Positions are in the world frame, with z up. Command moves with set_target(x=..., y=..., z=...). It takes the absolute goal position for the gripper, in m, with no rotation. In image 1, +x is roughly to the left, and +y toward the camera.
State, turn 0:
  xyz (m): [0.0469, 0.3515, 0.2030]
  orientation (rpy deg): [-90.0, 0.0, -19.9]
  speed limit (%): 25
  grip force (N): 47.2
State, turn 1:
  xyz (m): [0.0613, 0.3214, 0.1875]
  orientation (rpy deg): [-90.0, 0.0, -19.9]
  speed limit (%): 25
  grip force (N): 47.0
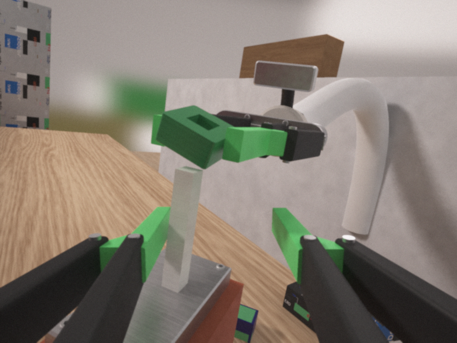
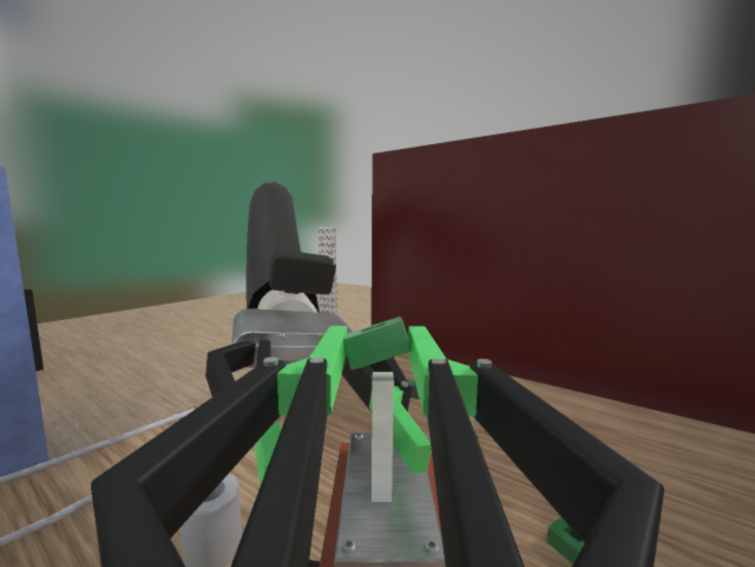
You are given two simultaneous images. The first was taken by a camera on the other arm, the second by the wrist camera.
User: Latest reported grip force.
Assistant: 47.0 N

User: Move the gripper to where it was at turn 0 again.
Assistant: set_target(x=0.0469, y=0.3515, z=0.2030)

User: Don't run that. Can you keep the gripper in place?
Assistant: set_target(x=0.0613, y=0.3214, z=0.1875)
